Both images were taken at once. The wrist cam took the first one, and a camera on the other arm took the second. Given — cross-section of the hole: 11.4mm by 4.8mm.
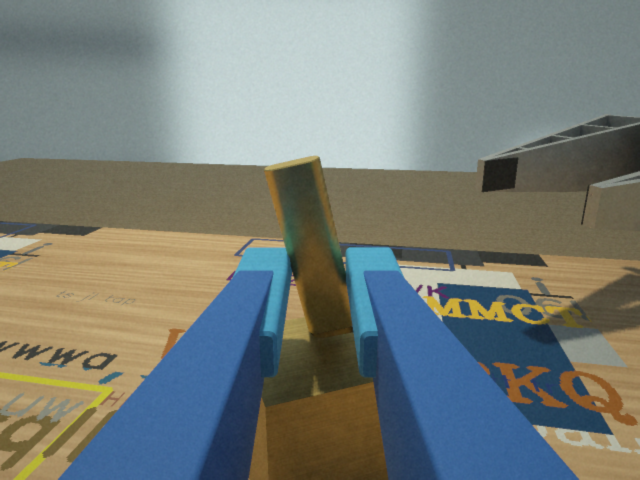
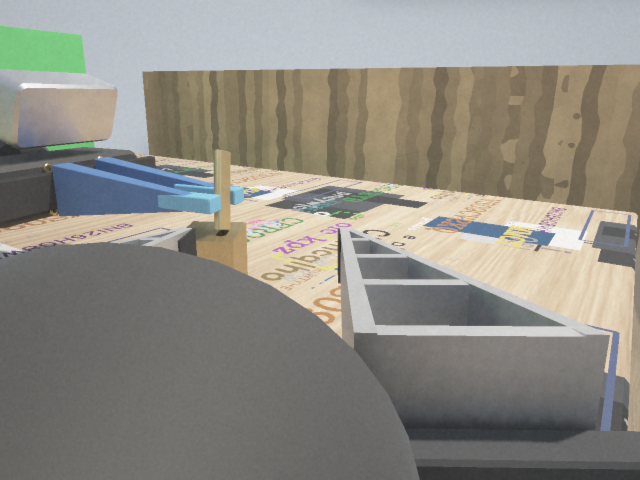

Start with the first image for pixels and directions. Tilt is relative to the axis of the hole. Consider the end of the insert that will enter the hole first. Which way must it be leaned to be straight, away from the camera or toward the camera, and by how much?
Toward the camera, 6°
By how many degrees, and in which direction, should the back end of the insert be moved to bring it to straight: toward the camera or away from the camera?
6°, away from the camera
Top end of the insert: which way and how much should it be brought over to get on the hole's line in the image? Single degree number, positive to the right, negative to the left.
12°
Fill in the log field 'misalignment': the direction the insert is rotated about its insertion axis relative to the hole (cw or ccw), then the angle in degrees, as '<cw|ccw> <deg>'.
cw 20
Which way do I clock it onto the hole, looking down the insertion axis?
Counterclockwise
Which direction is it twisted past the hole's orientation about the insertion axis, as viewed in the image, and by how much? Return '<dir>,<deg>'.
clockwise,20
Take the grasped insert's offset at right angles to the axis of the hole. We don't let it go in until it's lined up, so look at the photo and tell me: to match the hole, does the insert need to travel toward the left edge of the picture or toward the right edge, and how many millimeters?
Toward the right edge, 0.7 mm
